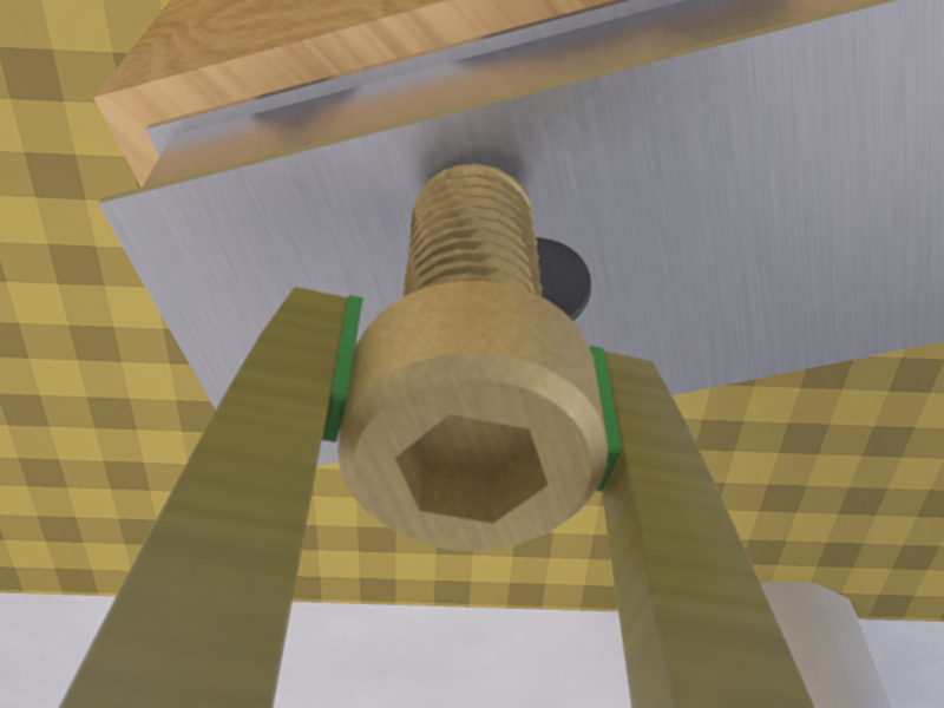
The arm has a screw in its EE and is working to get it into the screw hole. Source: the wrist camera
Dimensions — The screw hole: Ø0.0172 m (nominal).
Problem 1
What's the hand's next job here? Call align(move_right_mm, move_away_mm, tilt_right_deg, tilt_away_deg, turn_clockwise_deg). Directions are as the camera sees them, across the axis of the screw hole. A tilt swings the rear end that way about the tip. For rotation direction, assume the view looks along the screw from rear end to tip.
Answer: align(7.6, 15.9, 0, 0, 0)
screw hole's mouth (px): (532, 288)
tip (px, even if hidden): (472, 216)
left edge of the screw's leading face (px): (416, 219)
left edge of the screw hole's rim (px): (472, 292)
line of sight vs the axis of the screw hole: 34 deg
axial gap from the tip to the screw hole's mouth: 6.3 mm
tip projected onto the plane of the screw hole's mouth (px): (472, 193)
